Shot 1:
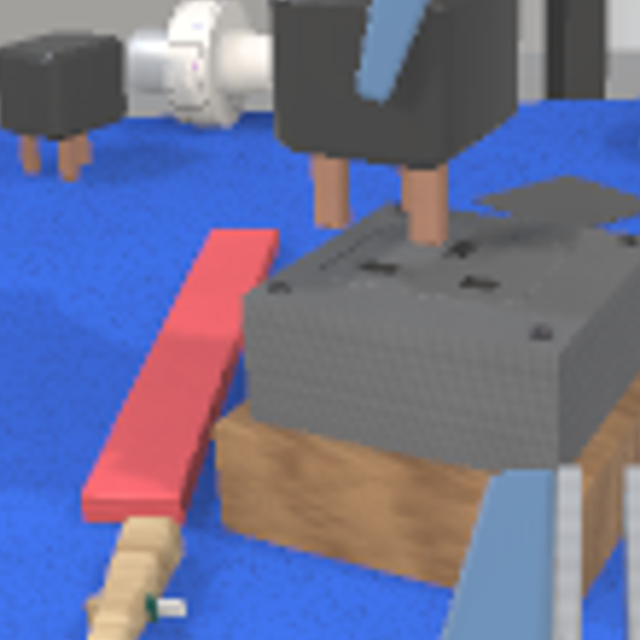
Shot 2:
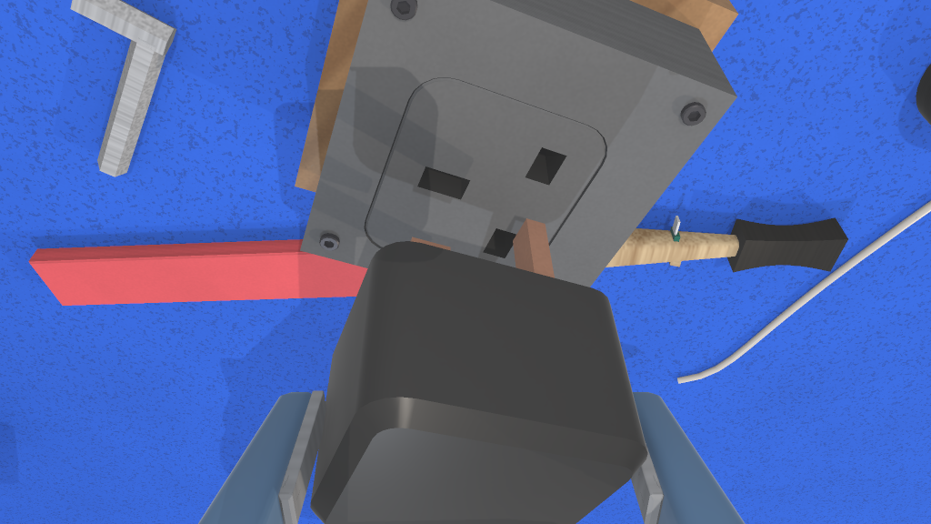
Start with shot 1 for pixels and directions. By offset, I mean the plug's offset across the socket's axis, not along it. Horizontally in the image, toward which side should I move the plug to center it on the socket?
The right.
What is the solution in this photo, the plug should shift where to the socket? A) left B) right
B
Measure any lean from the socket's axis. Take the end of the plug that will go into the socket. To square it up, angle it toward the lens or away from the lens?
Toward the lens
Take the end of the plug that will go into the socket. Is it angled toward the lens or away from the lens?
Away from the lens
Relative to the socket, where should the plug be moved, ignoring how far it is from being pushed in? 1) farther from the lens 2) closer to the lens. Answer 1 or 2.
2
